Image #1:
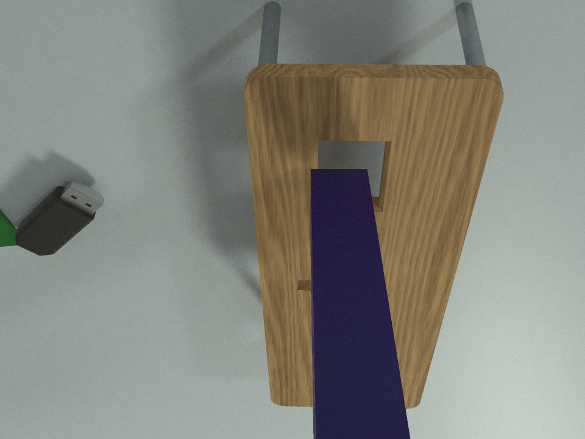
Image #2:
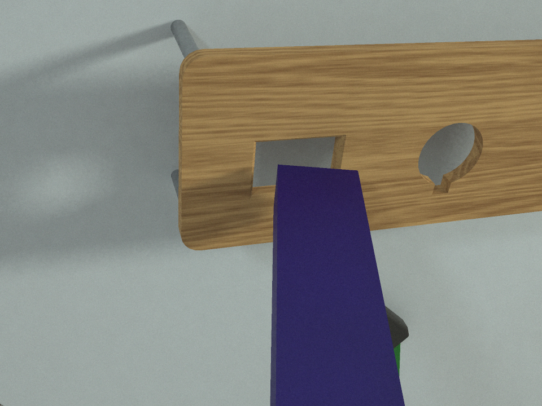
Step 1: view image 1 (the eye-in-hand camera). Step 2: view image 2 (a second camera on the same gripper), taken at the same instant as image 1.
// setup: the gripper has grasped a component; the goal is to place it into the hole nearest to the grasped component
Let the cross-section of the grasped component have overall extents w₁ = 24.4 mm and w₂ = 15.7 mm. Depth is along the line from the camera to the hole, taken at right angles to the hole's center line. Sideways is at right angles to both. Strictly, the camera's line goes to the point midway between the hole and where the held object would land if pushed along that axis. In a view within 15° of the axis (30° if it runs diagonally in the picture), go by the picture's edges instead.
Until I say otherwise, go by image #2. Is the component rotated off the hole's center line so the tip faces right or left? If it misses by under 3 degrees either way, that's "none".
Right
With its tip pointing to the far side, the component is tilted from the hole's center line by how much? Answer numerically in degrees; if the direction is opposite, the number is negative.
+11
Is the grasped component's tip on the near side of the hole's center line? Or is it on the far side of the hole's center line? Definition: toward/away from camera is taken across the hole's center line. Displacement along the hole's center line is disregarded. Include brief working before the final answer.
Image #2: tip at x=314, y=189, hole at x=297, y=167
Image #1: tip at x=337, y=206, hole at x=350, y=178
Let g be the gap along the axis, d the offset away from image #2's camera, and s the offset to the right in image #2
s ≈ 1.0 mm
In image #2 it looks 8.6 mm out along the axis: 0.6 g + 0.8 d = 8.6
In image #1 it looks -3.8 mm across the axis (right is positive): -0.87 d + 0.48 s = -3.8
Solving: g = 7.8 mm, d = 4.9 mm
So: Far side
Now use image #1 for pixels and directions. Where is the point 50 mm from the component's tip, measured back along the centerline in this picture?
x=347, y=321
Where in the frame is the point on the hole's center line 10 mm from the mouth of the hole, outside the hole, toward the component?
x=351, y=204
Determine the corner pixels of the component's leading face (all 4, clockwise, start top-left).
x=310, y=168, x=367, y=168, x=363, y=241, x=310, y=241
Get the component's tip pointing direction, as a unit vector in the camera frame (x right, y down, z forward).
[0.01, -0.54, 0.84]
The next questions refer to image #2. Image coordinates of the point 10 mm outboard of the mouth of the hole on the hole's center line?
x=307, y=184
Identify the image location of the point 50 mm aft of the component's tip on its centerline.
x=323, y=296
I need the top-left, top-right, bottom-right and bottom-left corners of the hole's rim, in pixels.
x=257, y=143, x=342, y=137, x=334, y=188, x=252, y=196
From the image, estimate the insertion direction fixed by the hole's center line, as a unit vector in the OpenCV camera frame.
[-0.28, -0.56, 0.78]
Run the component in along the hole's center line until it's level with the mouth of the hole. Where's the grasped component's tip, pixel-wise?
x=306, y=176
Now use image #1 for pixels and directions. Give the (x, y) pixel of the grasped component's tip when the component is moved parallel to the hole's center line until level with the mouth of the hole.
x=337, y=186
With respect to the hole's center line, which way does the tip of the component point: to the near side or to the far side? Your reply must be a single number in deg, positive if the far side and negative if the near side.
+17
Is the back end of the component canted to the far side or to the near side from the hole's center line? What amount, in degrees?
Near side, 17 degrees
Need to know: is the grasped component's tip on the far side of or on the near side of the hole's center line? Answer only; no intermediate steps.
Far side
